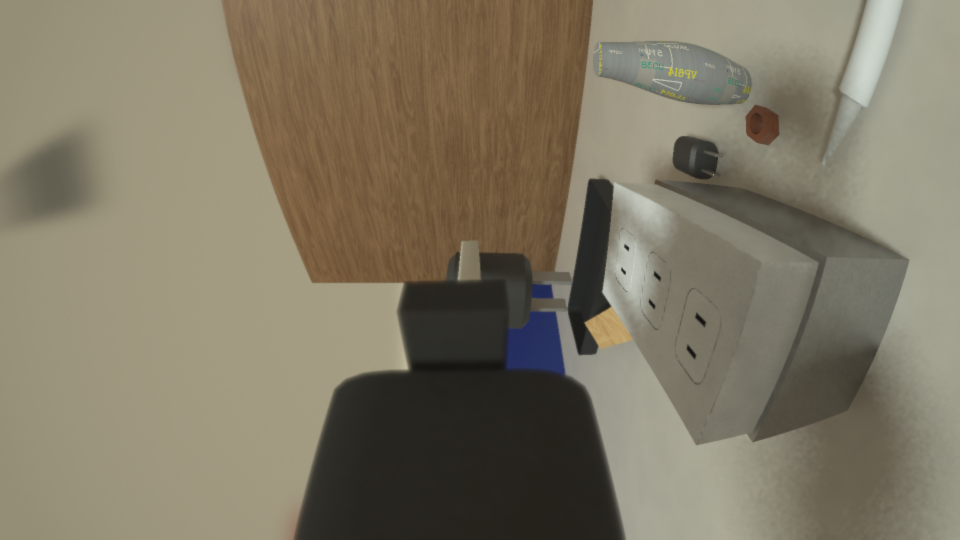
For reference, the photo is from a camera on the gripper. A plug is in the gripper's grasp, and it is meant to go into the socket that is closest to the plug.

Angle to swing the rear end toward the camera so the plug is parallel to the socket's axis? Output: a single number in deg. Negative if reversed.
1

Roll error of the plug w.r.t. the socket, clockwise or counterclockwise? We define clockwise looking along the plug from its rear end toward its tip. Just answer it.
clockwise

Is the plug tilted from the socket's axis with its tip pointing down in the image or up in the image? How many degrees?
down, 2°

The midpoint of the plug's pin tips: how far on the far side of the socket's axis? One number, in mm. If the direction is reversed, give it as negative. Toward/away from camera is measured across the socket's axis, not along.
-4.2

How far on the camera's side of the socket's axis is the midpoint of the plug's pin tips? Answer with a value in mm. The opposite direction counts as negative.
4.2

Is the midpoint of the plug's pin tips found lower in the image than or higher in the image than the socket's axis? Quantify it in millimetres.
lower, 0.1 mm

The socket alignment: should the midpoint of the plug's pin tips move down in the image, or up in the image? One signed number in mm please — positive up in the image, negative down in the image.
0.1

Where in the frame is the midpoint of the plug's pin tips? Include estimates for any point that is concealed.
(568, 292)

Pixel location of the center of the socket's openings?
(654, 290)

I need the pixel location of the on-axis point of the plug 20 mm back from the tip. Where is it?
(516, 291)

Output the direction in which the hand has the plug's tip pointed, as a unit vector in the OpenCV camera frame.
[1.00, 0.03, -0.02]

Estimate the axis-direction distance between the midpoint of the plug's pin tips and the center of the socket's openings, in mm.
38.6 mm

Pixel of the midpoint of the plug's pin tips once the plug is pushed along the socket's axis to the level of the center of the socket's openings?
(659, 290)
